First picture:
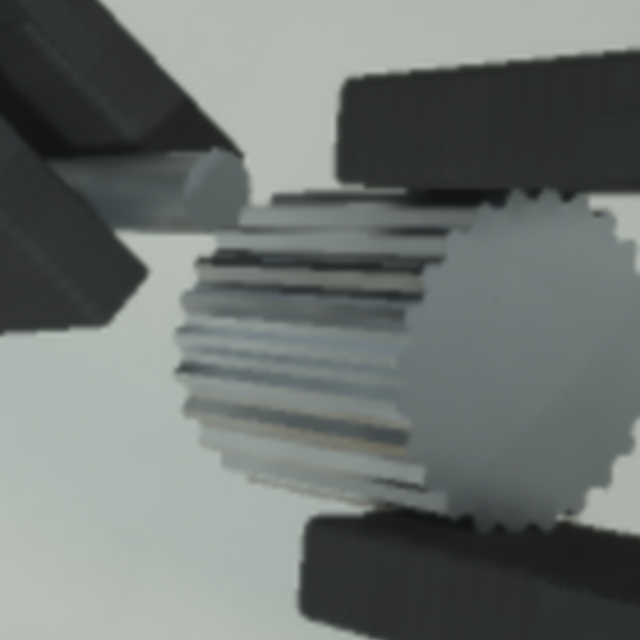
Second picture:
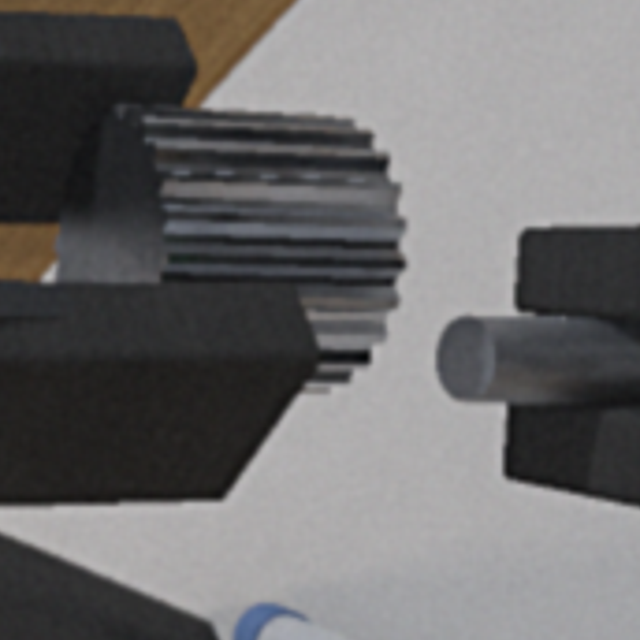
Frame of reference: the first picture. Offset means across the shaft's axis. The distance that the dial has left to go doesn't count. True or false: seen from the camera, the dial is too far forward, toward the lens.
False
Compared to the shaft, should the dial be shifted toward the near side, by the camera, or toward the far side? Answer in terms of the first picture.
Toward the near side, 1 mm.
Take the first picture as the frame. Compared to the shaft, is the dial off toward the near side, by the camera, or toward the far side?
Toward the far side, 1 mm.
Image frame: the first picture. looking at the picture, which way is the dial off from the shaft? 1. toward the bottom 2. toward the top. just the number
1
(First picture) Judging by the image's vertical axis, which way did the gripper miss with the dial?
Down
